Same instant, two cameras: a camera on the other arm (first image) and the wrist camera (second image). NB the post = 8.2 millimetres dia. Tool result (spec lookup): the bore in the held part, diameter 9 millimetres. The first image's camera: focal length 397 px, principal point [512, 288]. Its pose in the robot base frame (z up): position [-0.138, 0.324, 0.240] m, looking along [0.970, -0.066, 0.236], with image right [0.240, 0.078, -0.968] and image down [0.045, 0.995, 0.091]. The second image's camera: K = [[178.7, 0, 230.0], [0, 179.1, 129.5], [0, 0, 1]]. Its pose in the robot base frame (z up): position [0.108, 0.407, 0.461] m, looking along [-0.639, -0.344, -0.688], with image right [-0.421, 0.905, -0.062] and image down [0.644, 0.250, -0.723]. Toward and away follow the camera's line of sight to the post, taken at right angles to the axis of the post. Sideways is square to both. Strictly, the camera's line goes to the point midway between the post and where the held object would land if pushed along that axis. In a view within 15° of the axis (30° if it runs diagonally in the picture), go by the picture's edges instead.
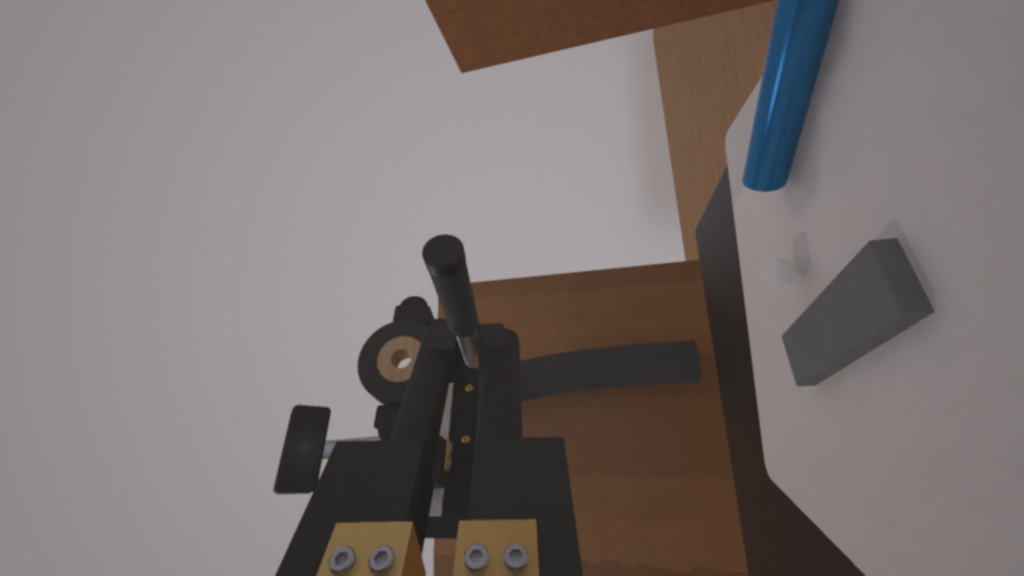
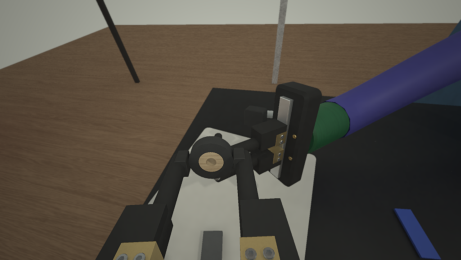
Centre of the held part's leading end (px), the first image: [401, 358]
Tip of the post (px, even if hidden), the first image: [474, 360]
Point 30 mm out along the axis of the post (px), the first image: [480, 381]
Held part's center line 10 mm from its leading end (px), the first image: [406, 365]
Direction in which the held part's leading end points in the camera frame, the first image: [0.00, -0.50, -0.87]
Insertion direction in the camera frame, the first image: [-0.02, -0.51, -0.86]
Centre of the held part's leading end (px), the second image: [212, 153]
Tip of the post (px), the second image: [216, 178]
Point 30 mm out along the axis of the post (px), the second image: [215, 203]
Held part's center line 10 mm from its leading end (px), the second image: [211, 160]
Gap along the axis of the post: 0.6 mm
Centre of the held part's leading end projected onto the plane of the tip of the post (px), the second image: [212, 153]
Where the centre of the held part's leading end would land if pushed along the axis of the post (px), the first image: [400, 357]
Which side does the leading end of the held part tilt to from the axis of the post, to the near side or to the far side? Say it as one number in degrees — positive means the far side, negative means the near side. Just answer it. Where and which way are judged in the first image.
-1
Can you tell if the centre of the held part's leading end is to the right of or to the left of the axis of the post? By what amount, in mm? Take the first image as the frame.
Left, 27.7 mm
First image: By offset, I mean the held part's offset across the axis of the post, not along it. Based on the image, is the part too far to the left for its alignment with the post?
Yes
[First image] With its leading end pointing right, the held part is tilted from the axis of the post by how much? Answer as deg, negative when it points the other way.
1
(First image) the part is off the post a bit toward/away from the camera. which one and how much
away, 17.9 mm
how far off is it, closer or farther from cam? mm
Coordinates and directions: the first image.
farther, 17.9 mm
